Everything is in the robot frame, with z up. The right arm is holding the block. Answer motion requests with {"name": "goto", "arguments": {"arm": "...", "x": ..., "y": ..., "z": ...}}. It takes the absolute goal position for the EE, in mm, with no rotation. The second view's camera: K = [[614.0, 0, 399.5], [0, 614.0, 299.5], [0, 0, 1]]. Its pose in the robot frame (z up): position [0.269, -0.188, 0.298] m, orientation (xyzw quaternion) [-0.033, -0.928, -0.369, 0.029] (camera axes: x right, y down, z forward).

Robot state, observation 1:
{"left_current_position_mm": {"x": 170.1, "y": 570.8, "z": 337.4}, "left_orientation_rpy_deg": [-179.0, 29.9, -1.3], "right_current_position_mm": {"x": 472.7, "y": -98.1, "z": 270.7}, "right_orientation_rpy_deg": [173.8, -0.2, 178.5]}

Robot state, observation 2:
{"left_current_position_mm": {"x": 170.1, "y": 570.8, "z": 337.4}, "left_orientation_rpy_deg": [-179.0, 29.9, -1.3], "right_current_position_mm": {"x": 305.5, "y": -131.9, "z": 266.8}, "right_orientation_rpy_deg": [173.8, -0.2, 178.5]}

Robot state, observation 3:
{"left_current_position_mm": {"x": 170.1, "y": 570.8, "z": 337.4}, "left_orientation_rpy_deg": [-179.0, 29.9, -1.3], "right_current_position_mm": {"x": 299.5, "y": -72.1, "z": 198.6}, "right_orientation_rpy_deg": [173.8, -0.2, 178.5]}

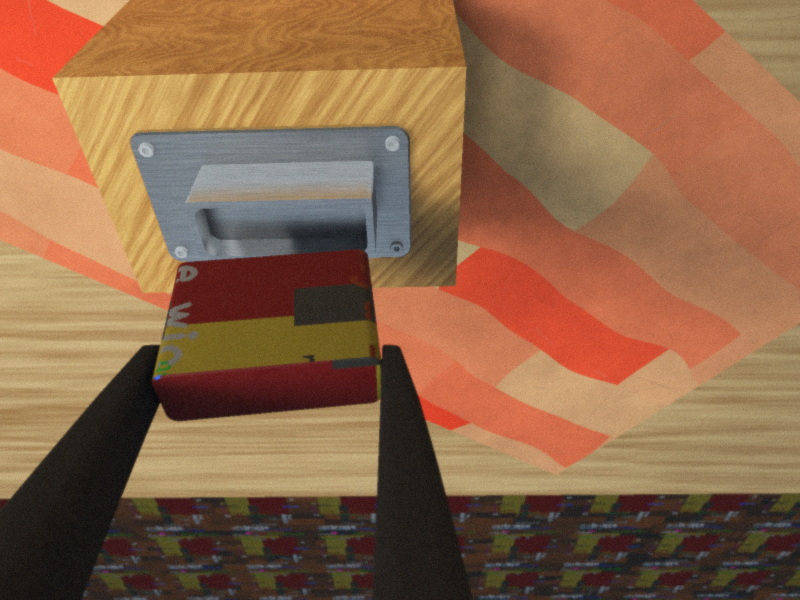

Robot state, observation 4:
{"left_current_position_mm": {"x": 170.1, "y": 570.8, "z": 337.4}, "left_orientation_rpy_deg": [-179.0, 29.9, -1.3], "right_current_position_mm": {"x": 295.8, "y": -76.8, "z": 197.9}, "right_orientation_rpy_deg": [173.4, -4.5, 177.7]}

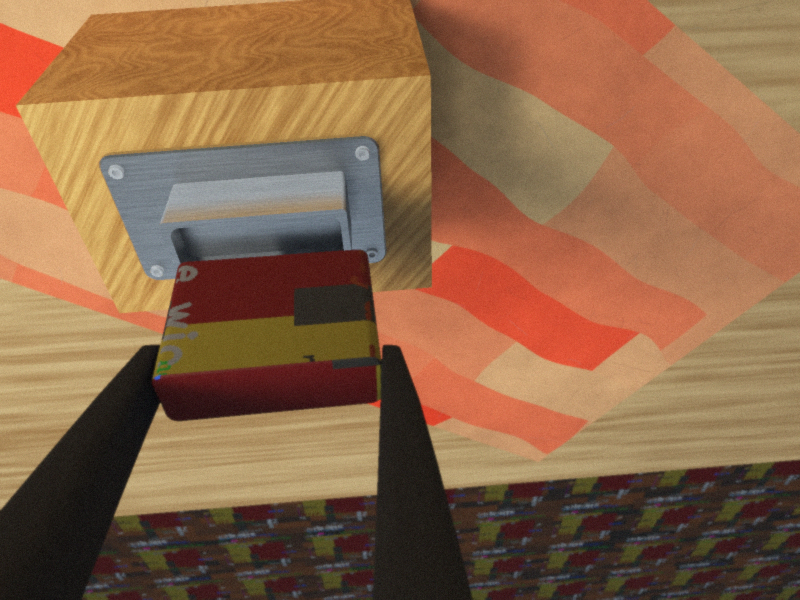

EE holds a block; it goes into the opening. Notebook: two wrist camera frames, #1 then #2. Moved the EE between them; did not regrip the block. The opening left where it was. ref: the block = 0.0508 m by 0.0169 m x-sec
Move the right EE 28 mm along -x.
{"name": "goto", "arguments": {"arm": "right", "x": 267.8, "y": -76.8, "z": 197.9}}
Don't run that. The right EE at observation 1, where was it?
{"x": 472.7, "y": -98.1, "z": 270.7}
